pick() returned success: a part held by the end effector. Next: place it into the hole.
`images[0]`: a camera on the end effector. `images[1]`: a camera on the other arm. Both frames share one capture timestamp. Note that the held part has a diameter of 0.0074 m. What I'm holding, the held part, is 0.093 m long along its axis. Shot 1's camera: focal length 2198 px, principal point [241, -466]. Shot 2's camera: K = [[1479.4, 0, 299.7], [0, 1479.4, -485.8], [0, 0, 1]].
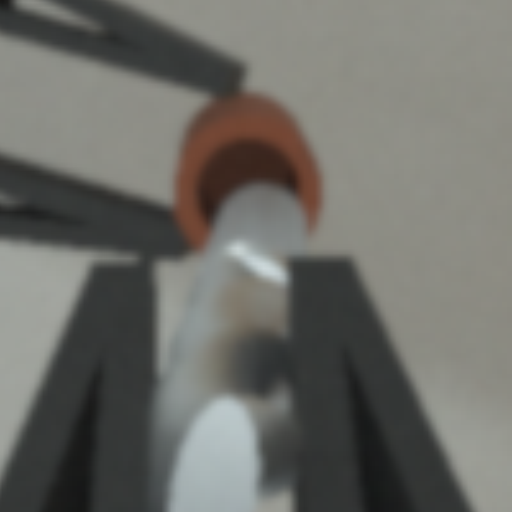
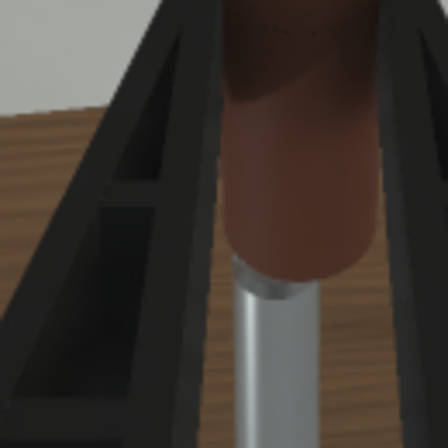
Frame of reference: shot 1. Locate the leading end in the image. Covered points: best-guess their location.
[262, 231]

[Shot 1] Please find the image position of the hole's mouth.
[248, 192]

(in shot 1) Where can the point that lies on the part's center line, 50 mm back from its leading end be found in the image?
[244, 326]

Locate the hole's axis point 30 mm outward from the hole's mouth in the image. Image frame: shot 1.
[254, 237]

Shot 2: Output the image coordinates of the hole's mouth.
[300, 215]

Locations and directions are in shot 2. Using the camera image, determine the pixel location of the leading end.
[275, 256]

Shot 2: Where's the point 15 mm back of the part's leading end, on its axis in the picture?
[276, 388]

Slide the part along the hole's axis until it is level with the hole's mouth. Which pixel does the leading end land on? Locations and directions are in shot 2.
[275, 198]

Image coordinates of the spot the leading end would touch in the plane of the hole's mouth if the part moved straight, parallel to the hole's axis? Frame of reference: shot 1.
[260, 221]

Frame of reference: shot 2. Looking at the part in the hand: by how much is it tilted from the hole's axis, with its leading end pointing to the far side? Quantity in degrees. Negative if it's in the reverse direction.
2

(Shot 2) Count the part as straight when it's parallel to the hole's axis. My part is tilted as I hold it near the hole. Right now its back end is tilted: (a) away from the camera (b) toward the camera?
b

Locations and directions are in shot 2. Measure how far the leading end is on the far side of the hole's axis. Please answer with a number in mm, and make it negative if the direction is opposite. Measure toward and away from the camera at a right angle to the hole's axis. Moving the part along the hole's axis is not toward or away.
1.7

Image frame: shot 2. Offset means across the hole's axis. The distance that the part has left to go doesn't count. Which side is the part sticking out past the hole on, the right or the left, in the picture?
left

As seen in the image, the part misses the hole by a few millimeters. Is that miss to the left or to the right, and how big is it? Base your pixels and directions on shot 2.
To the left, 2.0 mm
